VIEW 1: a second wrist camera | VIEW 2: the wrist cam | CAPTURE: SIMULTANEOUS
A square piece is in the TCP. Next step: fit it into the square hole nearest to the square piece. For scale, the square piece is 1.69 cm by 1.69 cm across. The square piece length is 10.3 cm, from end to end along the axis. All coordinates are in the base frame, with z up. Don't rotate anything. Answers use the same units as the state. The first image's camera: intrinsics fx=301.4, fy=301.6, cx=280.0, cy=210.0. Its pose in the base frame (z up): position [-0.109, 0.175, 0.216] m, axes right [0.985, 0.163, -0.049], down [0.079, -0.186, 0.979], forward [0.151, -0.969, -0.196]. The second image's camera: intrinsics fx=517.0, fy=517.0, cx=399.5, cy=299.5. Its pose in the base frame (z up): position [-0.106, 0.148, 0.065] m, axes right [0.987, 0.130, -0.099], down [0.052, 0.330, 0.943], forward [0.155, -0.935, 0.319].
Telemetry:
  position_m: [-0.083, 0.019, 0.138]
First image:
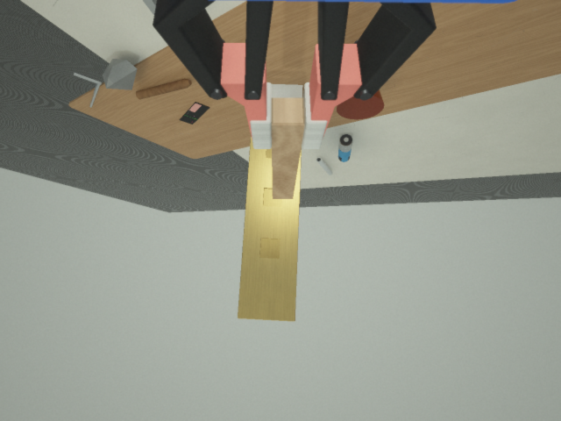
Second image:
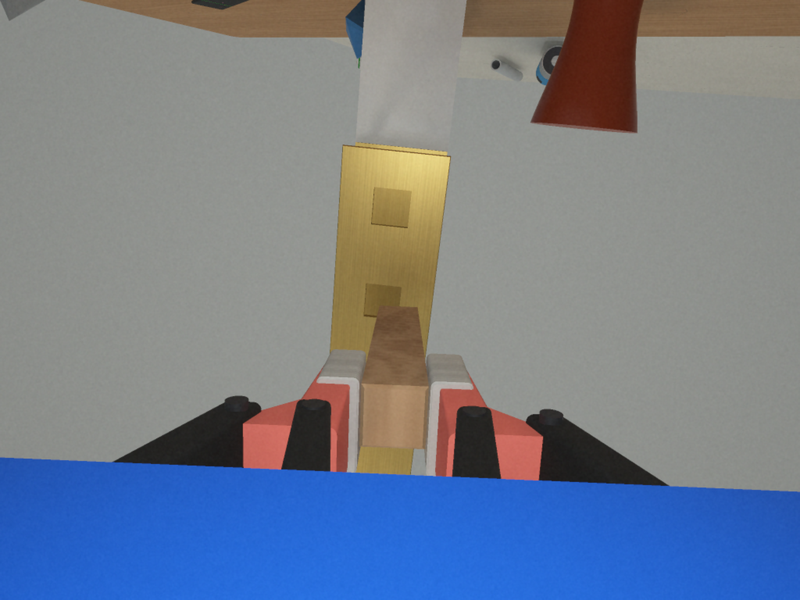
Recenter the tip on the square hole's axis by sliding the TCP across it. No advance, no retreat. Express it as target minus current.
[-0.009, -0.002, 0.000]

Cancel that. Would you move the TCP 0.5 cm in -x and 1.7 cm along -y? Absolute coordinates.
[-0.088, 0.002, 0.138]
